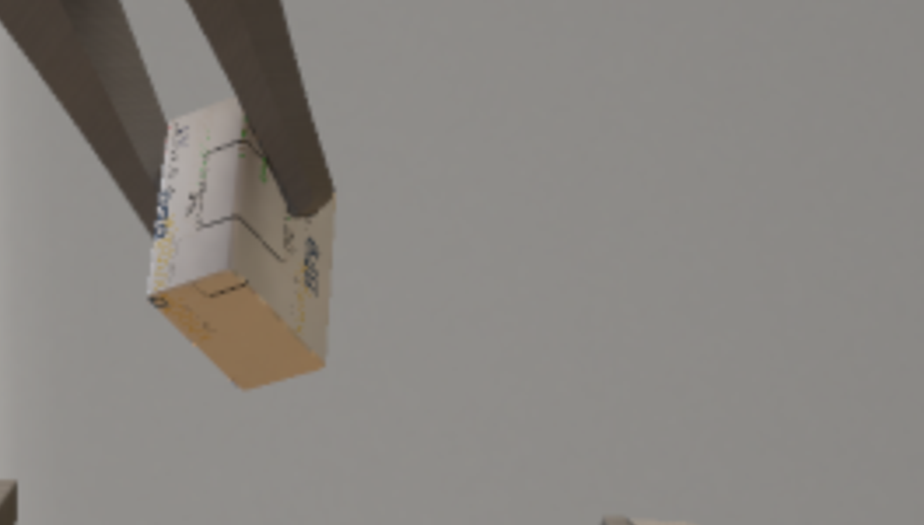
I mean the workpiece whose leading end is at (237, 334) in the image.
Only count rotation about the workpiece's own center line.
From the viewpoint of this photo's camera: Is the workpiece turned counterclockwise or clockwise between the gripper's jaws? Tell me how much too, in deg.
clockwise, 27.1°
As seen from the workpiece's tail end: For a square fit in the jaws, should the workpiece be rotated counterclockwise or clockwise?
clockwise
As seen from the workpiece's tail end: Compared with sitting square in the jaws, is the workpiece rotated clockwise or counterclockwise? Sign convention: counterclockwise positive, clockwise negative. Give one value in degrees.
27.1
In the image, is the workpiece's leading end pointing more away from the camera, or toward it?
toward
